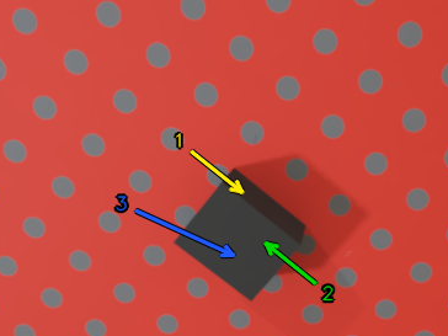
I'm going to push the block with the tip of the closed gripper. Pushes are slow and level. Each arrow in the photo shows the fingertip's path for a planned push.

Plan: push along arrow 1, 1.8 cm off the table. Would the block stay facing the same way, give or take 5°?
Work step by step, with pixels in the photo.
The push goes from (192, 152) to (241, 191).
In the photo, it goes mostly right.
The center of mass is at (242, 233).
The push's line passes above the center of mass.
Pushing right, above the center of mass, turns it clockwise.
Answer: No
